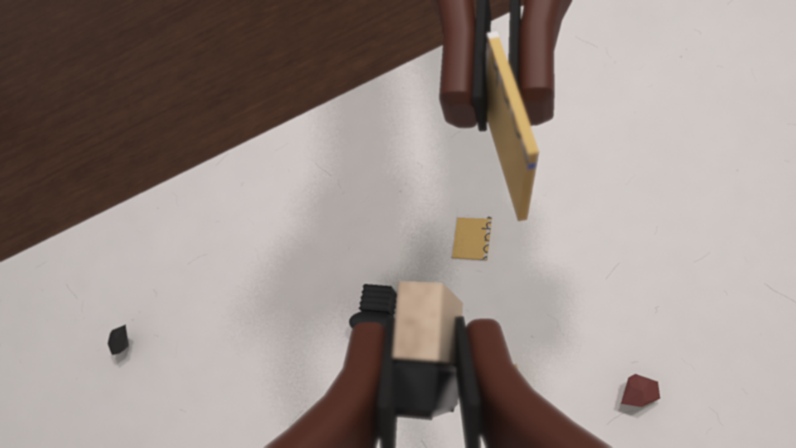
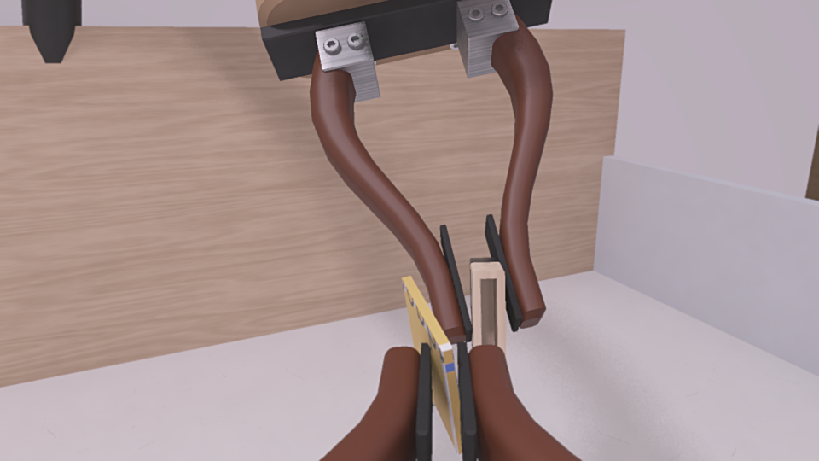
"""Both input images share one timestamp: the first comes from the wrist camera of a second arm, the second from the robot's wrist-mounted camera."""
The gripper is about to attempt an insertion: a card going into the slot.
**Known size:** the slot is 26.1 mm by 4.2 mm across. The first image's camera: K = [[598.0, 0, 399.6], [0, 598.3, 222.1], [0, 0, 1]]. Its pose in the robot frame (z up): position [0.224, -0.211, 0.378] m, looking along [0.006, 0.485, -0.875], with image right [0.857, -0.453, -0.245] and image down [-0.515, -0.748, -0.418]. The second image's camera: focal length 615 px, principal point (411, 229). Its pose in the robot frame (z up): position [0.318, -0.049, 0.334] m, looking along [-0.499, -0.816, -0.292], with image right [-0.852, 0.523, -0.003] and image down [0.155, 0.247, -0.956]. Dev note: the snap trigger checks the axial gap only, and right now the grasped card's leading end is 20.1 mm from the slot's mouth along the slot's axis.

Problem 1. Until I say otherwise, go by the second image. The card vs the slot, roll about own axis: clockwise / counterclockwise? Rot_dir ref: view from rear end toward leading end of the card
Counterclockwise
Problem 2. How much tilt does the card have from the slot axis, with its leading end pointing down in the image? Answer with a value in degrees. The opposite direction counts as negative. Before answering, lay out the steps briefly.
Leading end at (413, 322)
30 mm back along its center line: (452, 397)
If it were straight, that would be at (404, 365)
The difference has a component of 35.4 px down in the image
At about 5.18 px/mm, that's 35.4 / 5.18 = 6.8 mm
Its rear end leans asin(6.8 / 30) = 13° that way, so its leading end points up in the image
Final answer: -13
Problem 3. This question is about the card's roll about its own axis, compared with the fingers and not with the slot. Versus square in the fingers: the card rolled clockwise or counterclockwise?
Counterclockwise
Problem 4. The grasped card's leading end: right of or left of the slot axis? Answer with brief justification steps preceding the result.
Leading end at (413, 322), slot at (489, 327)
Gap along the axis ≈ 20.1 mm
Pushed straight in, it lands at (418, 302)
Its miss has a component of 71.8 px left
Scale that way ≈ 3.78 px/mm
Offset = 71.8 / 3.78 = 19.0 mm
Final answer: Left
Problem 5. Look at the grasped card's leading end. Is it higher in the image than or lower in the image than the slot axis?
Higher
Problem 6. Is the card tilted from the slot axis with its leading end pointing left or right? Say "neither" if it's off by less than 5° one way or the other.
Left
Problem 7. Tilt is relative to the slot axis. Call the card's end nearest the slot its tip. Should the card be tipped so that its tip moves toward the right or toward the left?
Its tip should move toward the right.
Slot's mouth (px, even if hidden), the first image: (434, 293)
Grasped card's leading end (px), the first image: (527, 190)
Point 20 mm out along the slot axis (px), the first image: (439, 200)
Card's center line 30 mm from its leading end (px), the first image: (492, 79)
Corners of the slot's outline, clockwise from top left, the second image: (480, 279), (496, 279), (498, 375), (482, 375)
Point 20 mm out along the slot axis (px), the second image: (495, 351)
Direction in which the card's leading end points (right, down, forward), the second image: [-0.24, -0.33, 0.91]
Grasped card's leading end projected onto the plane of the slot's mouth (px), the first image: (525, 292)
